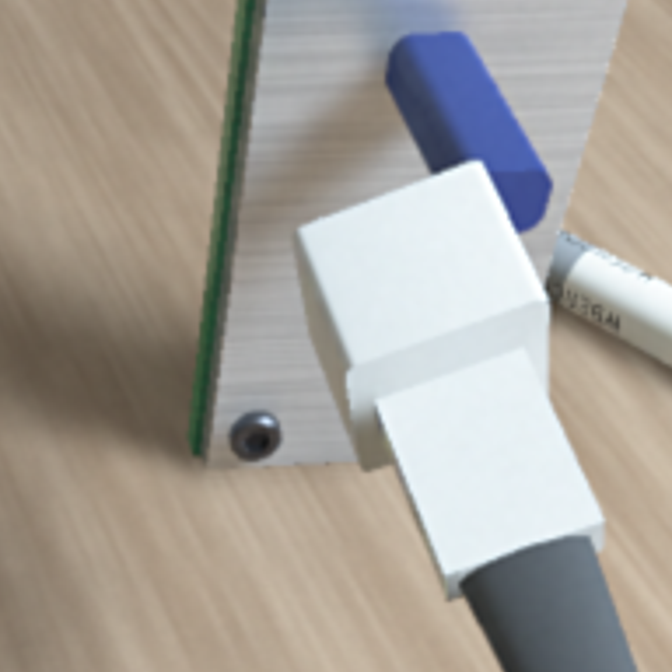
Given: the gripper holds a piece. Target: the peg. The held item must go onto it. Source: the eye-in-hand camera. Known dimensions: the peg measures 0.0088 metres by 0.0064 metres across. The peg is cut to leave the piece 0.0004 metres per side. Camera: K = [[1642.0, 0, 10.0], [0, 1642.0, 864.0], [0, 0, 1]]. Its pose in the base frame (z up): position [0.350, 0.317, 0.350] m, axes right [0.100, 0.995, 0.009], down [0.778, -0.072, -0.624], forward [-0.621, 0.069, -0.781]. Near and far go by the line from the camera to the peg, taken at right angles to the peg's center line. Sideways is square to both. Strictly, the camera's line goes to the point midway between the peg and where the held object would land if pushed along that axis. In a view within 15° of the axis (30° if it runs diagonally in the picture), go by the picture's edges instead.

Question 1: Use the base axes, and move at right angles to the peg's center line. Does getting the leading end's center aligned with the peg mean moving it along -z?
No

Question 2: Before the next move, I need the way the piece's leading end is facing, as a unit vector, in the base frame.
[-0.98, -0.11, 0.19]

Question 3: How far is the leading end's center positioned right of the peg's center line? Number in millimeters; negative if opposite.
-10.7

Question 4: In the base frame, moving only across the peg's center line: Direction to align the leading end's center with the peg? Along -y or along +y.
+y

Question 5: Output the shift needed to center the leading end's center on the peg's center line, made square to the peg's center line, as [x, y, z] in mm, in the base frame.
[0.0, 11.4, 2.2]

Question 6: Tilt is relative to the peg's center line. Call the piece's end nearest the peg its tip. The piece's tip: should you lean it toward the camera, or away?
away

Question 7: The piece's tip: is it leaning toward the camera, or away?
toward

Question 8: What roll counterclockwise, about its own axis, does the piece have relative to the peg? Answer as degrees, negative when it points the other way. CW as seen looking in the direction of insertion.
+19

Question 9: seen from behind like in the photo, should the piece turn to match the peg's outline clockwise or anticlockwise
clockwise

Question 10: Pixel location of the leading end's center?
(390, 253)

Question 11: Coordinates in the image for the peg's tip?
(503, 203)

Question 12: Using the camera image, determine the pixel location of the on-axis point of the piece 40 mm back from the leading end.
(538, 596)

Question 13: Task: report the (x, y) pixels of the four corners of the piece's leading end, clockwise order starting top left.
(288, 229), (481, 155), (486, 276), (309, 341)

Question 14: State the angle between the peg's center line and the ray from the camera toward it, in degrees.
36°

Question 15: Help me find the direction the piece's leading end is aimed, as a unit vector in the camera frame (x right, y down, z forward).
[-0.20, -0.87, 0.45]

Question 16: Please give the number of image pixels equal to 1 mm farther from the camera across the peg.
8.8

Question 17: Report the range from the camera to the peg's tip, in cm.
17.3 cm

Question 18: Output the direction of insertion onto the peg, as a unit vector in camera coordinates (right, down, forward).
[-0.10, -0.78, 0.62]

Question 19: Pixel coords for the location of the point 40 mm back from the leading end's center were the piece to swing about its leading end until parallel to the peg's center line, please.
(515, 534)

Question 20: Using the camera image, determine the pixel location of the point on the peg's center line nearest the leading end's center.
(515, 225)

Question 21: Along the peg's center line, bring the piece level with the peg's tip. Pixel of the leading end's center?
(380, 231)
